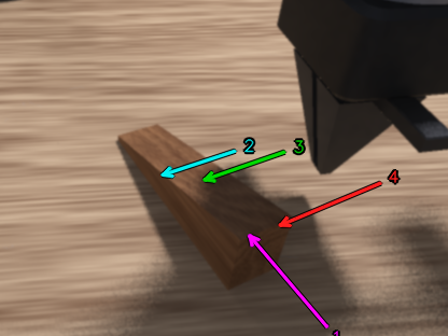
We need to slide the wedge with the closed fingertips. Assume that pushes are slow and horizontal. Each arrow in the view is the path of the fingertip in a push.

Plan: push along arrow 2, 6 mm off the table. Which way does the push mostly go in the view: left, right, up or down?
left

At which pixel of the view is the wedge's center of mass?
(204, 199)

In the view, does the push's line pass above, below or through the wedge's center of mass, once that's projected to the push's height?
Above it

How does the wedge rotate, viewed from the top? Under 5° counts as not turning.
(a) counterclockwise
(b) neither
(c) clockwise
a
